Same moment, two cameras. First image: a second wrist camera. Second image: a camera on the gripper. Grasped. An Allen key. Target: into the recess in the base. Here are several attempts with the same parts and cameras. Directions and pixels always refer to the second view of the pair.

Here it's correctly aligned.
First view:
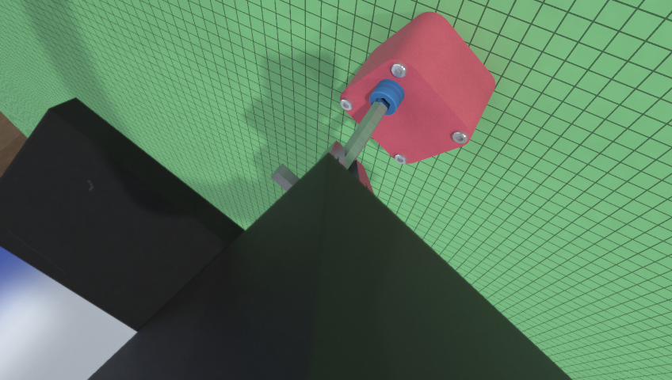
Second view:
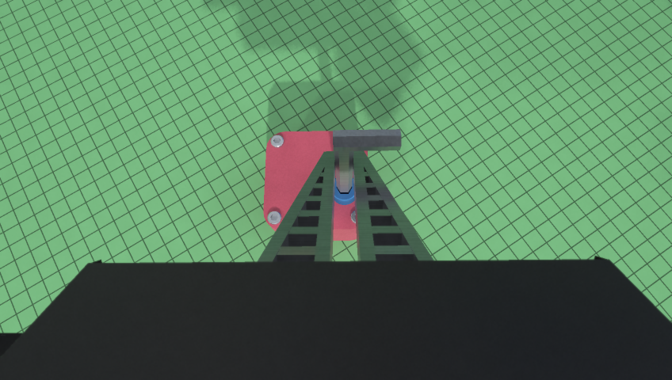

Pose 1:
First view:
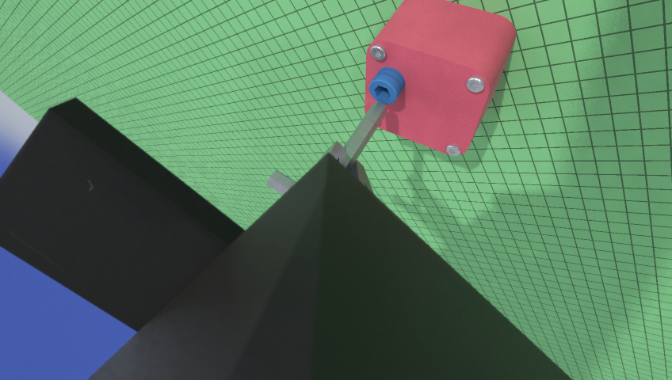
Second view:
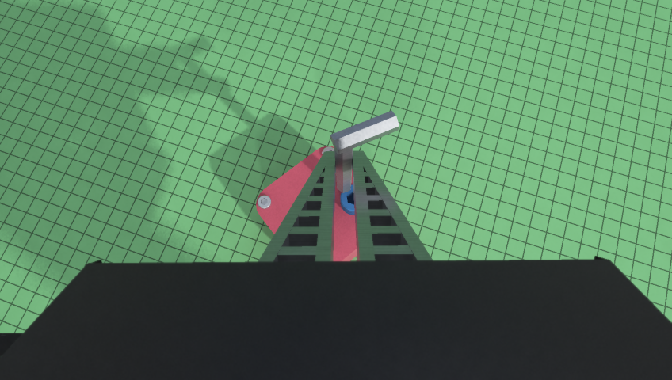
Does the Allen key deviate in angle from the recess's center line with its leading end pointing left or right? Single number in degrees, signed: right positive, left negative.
0
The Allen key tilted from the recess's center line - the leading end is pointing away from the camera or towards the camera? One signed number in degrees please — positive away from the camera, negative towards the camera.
0
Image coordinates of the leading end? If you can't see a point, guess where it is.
(344, 186)

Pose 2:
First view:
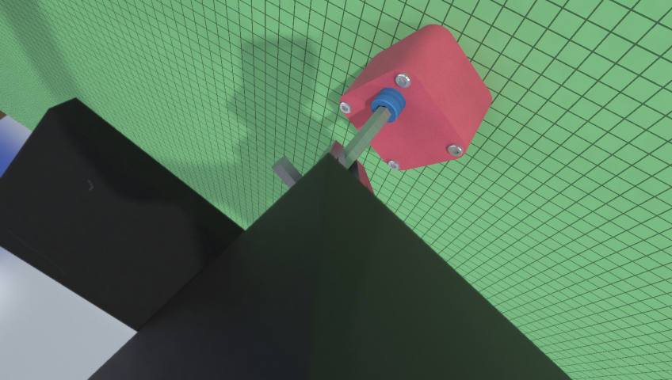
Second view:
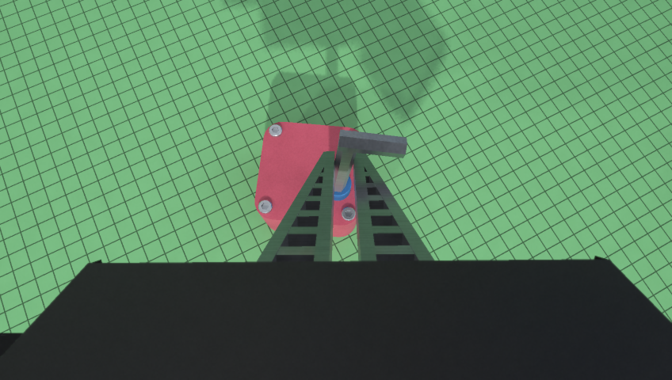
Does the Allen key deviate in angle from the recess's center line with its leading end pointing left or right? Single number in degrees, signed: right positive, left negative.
-3
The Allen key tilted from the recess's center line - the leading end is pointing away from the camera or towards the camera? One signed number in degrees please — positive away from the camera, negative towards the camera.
0
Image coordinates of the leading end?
(337, 185)

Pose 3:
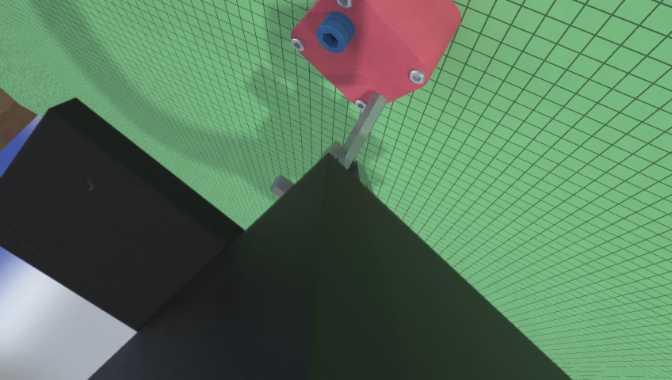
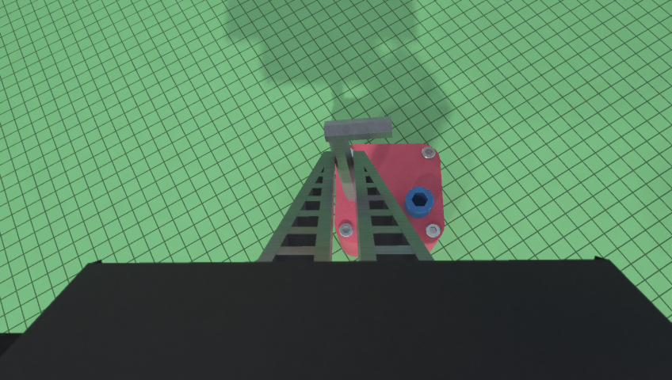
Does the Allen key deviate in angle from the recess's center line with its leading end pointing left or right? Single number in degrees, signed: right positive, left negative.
+4
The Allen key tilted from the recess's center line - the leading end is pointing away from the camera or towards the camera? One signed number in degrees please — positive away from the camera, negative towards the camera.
-4
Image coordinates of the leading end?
(352, 195)

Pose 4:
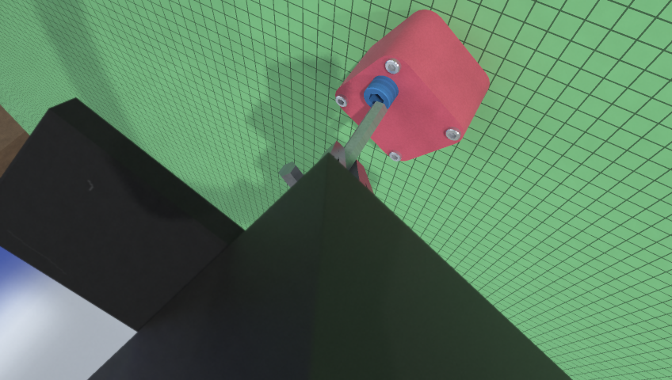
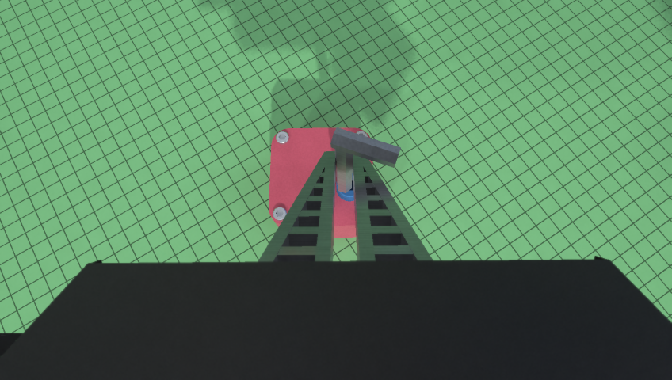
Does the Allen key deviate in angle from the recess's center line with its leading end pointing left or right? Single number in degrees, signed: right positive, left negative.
+1
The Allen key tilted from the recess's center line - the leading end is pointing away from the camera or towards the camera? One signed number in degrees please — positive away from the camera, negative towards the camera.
0
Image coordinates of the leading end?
(344, 186)

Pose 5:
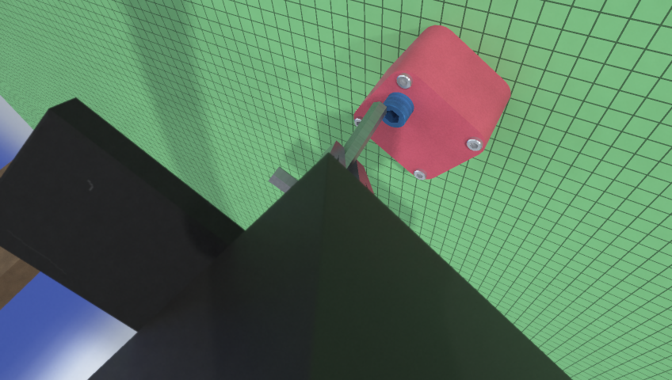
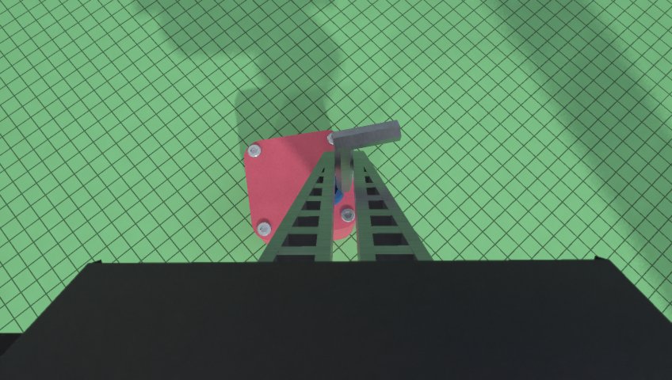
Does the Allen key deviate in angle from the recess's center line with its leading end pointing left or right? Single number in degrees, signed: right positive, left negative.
+2
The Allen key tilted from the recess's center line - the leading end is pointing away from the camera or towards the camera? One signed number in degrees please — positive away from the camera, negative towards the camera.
0
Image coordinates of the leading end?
(344, 186)
